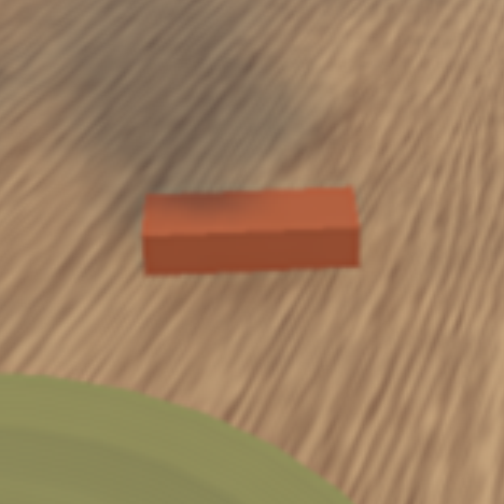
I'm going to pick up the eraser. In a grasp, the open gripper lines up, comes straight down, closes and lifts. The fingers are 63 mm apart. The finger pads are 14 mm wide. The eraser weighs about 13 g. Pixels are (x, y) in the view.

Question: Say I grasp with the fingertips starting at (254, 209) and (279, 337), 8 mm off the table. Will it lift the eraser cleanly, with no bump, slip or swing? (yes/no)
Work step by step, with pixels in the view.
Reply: Way in: a finger hits the eraser at (277, 191).
Answer: no
